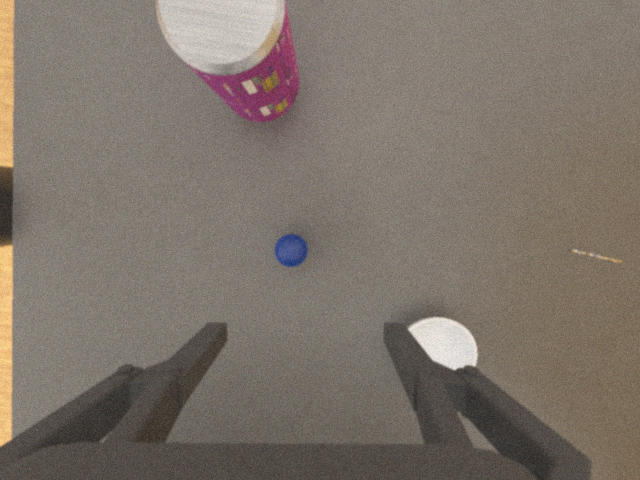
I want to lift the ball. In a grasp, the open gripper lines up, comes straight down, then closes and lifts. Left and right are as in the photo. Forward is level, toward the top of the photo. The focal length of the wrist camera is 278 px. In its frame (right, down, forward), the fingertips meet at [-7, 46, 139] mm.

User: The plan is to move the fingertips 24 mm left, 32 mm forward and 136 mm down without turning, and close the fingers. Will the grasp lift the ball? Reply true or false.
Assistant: false

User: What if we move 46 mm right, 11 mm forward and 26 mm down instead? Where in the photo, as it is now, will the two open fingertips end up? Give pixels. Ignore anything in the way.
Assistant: [320, 294] and [454, 294]

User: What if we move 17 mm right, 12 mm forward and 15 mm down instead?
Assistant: [267, 297] and [410, 298]
